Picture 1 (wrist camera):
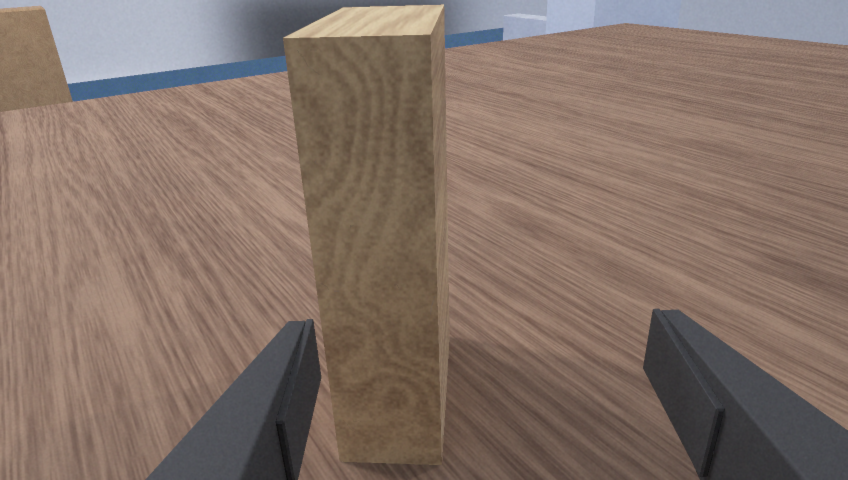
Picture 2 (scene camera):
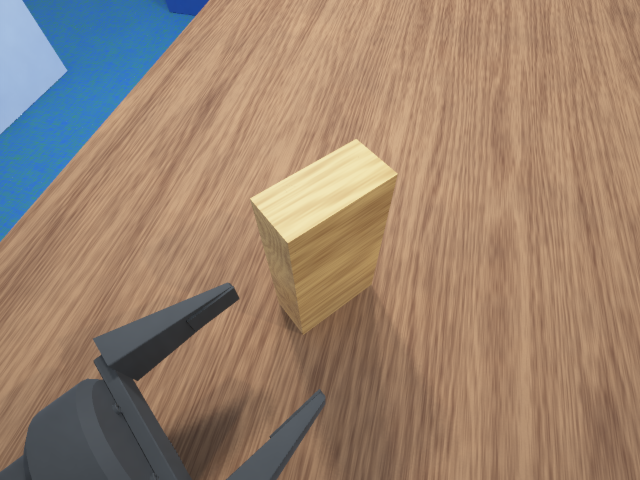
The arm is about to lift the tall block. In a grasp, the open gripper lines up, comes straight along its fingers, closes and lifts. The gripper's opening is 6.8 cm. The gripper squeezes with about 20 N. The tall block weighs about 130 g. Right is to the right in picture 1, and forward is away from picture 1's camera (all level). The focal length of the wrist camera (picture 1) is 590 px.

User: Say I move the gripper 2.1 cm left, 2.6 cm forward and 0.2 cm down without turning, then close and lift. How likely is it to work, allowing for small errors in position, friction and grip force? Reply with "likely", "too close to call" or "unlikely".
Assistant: too close to call

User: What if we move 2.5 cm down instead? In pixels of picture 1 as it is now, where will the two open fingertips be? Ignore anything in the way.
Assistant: [330, 439] and [631, 431]

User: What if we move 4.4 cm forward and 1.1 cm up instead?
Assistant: [339, 211] and [596, 203]

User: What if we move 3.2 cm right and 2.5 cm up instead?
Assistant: [471, 237] and [836, 225]

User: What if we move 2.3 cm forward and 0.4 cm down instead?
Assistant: [334, 303] and [613, 295]
